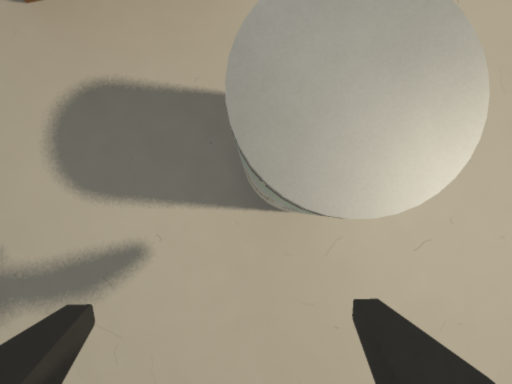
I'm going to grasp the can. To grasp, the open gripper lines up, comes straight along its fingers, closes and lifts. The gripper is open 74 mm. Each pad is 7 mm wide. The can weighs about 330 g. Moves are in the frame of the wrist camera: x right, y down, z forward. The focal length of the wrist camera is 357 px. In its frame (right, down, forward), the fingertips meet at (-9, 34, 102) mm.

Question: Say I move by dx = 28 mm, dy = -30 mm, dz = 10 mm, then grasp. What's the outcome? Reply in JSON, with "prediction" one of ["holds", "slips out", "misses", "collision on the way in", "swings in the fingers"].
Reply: {"prediction": "slips out"}

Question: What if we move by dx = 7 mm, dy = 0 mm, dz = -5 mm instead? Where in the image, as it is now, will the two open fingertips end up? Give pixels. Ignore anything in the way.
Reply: (110, 318) and (382, 313)

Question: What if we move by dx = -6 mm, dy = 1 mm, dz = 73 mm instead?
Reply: (148, 263) and (299, 260)

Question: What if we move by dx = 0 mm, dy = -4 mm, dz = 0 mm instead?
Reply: (93, 299) and (352, 294)

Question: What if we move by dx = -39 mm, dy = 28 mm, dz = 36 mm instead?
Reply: (36, 352) and (227, 348)
